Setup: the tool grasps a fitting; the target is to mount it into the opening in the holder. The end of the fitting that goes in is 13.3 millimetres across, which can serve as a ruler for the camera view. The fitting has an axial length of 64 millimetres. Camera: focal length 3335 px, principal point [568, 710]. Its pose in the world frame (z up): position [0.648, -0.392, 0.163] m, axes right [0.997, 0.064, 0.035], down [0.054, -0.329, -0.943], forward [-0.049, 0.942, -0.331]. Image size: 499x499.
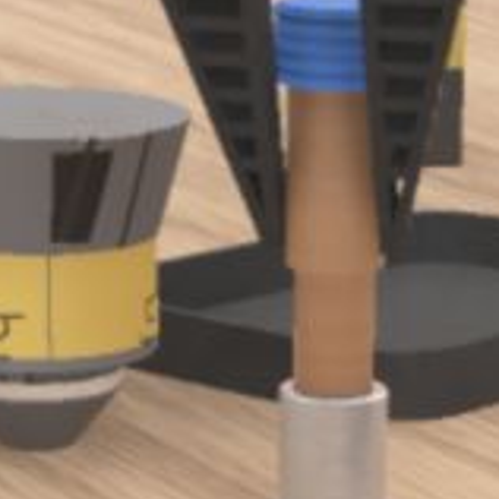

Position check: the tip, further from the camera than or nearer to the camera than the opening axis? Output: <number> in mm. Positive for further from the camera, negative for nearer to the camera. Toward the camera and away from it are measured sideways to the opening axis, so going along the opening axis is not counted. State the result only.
0.0

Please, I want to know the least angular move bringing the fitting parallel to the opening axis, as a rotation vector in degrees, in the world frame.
[0, 0, 0]

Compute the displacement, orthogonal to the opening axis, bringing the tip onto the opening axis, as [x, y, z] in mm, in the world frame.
[0.0, 0.0, 0.0]

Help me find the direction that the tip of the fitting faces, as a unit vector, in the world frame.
[0.00, 0.00, -1.00]

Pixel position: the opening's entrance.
[333, 388]

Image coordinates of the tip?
[333, 387]

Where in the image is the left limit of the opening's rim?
[292, 387]

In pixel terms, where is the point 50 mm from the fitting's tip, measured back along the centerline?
[337, 90]

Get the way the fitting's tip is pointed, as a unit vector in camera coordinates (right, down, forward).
[-0.04, 0.94, 0.33]

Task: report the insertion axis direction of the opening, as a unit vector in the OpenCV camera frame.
[-0.04, 0.94, 0.33]

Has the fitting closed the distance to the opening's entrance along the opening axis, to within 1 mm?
Yes

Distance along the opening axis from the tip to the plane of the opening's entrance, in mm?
0.1 mm

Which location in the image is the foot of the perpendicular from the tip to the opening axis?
[333, 387]

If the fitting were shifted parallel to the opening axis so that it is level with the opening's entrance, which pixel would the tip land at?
[333, 388]
